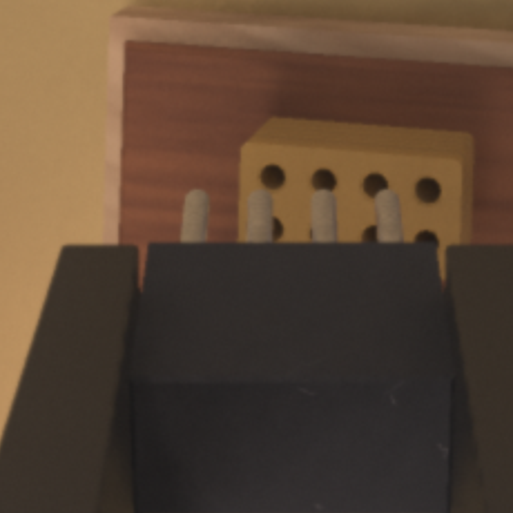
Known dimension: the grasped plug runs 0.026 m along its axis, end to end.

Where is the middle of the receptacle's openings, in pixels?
(348, 210)
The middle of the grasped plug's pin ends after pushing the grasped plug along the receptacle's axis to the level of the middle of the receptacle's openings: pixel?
(350, 147)
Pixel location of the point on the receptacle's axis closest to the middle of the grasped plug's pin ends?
(289, 303)
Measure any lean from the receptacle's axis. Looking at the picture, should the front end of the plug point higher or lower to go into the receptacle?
lower
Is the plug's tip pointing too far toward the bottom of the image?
No
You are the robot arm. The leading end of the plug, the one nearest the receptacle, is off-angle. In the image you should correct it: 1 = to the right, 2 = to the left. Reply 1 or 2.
1
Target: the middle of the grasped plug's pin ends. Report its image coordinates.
(292, 228)
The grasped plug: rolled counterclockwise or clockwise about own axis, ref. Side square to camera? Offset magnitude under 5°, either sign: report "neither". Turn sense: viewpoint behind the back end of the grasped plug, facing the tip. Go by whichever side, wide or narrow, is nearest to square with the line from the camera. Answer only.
neither
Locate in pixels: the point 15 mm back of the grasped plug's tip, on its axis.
(292, 344)
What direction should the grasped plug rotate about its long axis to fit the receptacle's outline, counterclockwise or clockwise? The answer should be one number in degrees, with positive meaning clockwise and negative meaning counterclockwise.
0
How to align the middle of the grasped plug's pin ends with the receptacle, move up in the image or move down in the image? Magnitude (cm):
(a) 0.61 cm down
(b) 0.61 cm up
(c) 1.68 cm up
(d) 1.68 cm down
a
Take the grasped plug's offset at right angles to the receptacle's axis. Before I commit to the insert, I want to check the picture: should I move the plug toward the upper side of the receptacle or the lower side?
Move it toward the lower side in the picture.
